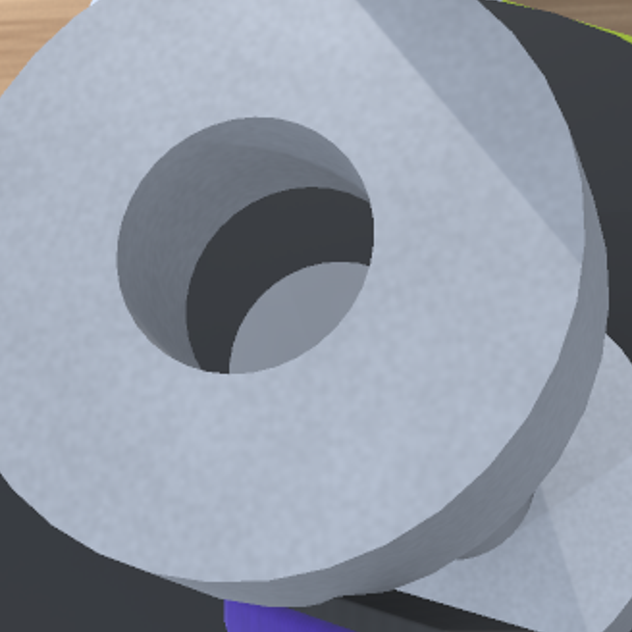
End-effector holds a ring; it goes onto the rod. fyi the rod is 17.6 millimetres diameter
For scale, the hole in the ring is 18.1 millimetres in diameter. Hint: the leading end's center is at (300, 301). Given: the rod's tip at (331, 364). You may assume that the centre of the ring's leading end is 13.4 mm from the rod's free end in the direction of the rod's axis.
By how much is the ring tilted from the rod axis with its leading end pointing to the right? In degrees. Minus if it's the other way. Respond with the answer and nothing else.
-0.3
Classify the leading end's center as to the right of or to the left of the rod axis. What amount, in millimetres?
Right, 1 mm
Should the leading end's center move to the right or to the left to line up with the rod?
Left
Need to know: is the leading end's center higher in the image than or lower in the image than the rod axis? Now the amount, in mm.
Higher, 1 mm
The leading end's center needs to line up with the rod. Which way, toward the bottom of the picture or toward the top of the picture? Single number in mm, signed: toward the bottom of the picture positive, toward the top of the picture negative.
1
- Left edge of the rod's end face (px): (229, 373)
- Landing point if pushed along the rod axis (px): (345, 346)
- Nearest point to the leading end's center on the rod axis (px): (285, 321)
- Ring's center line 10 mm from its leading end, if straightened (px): (260, 261)
